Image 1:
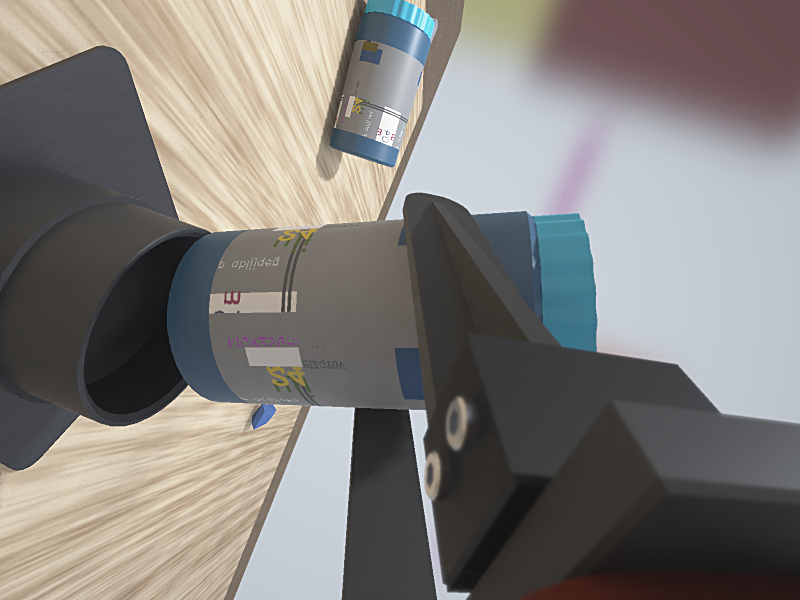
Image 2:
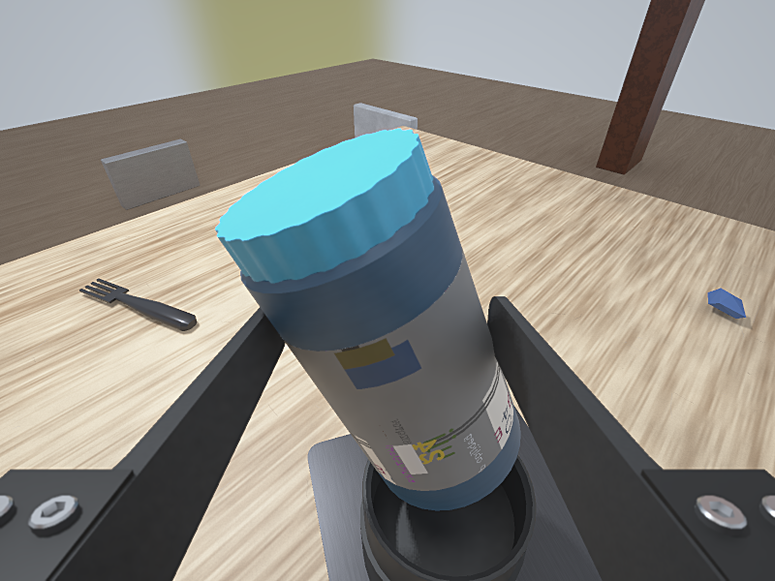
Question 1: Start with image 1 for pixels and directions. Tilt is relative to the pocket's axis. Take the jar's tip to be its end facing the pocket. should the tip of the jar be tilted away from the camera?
no
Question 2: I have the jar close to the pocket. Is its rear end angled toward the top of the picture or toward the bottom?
Top
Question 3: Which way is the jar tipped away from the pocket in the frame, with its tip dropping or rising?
dropping
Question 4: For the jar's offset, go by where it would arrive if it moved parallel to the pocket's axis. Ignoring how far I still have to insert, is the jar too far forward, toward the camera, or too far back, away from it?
It's too far back.
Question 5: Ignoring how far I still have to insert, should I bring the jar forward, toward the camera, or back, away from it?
I should bring it forward.
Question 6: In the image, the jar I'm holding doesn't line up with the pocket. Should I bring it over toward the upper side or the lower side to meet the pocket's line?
lower
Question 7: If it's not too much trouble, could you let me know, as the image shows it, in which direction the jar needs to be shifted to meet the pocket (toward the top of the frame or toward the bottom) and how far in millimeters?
Toward the bottom of the frame, 10.0 mm
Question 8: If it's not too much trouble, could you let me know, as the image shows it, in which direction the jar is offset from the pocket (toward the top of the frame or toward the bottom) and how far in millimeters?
Toward the top of the frame, 10.0 mm
